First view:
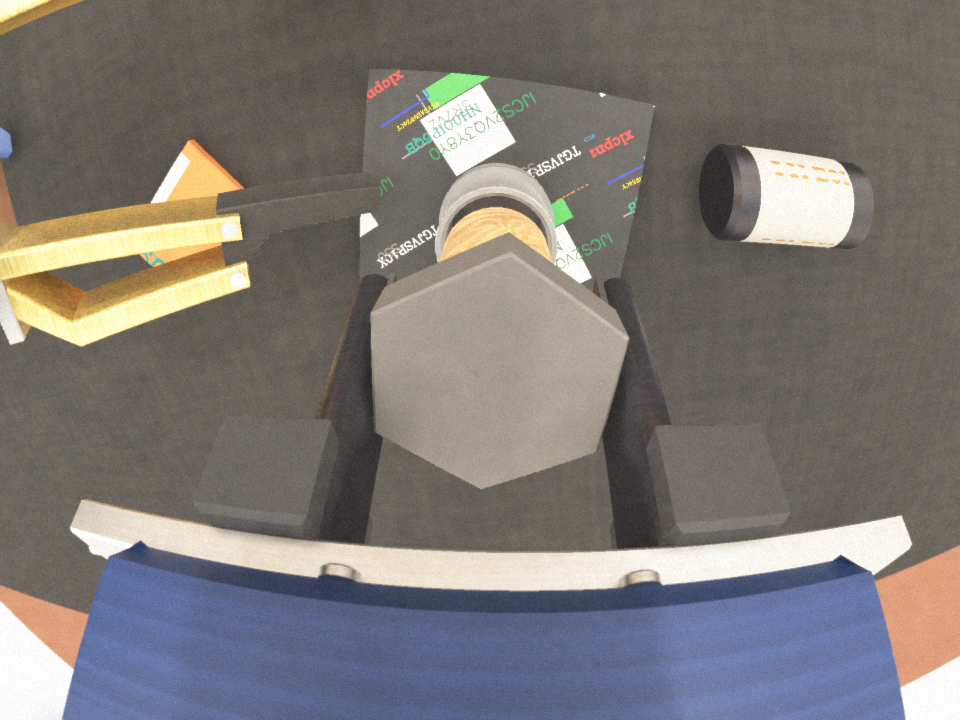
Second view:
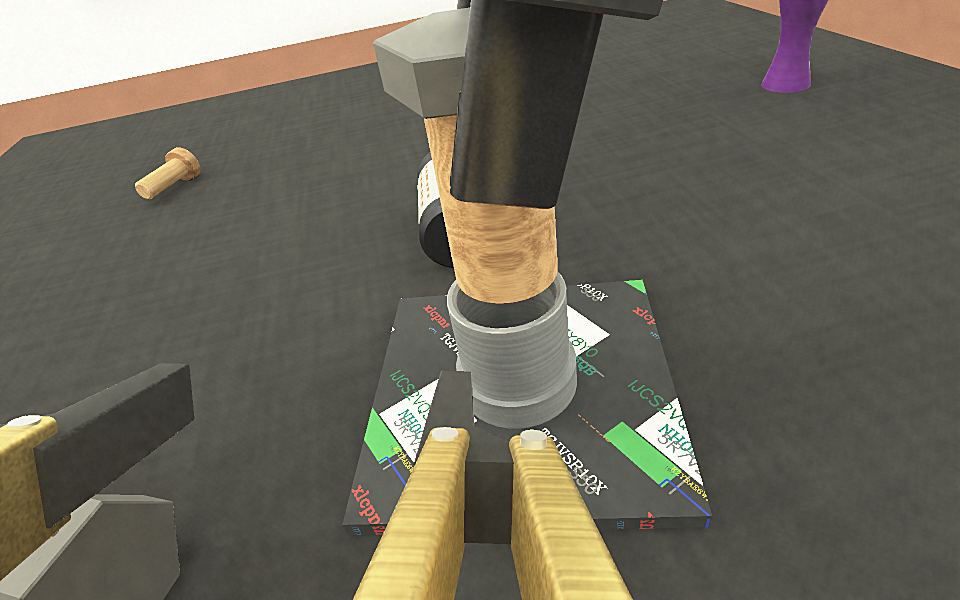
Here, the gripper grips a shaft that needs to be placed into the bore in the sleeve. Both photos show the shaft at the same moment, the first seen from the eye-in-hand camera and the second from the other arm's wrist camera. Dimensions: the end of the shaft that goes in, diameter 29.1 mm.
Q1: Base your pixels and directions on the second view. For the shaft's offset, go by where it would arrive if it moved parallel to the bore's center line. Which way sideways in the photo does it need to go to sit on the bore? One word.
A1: left
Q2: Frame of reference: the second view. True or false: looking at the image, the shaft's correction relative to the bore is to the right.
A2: False
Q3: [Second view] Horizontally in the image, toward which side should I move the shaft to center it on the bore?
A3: The left.
